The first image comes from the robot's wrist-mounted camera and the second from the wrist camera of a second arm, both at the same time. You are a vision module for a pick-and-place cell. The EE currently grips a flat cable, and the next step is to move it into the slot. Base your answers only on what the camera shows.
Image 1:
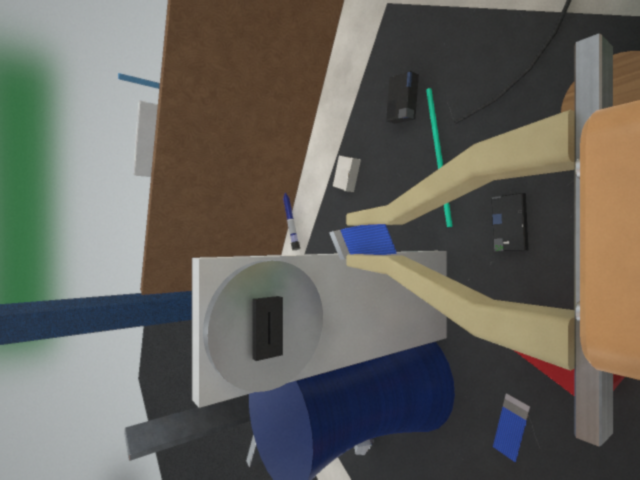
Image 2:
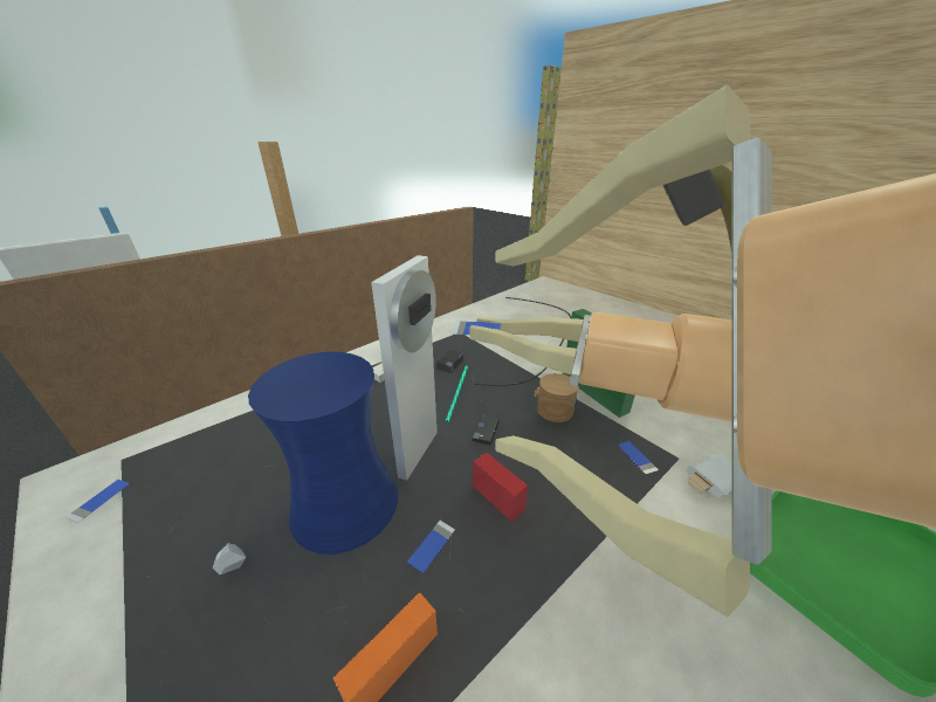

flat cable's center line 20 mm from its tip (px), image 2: [475, 328]
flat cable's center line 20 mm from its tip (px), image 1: [358, 242]
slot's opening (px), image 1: [269, 328]
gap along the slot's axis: 10.0 mm
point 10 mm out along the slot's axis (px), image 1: [279, 332]
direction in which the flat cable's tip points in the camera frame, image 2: [-0.97, -0.05, 0.26]
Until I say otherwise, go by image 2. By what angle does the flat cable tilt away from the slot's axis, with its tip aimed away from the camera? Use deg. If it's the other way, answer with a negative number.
-2.9
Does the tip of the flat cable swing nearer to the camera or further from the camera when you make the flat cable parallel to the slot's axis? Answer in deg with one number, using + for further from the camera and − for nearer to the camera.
2.9
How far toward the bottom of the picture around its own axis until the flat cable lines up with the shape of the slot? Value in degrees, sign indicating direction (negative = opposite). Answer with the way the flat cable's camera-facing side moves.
-22.2
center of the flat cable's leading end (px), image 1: [335, 245]
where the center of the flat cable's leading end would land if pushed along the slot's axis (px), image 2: [444, 325]
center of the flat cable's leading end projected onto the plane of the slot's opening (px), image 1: [324, 245]
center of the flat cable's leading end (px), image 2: [454, 327]
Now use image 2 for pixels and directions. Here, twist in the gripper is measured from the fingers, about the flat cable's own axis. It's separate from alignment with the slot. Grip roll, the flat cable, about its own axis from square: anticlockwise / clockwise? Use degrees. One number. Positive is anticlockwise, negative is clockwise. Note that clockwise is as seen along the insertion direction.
22.5
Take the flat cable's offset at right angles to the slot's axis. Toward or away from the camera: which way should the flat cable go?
Toward the camera
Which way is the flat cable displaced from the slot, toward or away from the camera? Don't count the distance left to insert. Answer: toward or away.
away
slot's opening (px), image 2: [422, 309]
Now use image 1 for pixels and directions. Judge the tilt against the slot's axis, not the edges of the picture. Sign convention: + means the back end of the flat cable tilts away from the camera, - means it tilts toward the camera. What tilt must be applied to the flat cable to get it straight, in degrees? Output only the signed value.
+6.6
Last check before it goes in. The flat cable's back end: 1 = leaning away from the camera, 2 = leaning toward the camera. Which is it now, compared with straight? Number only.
2
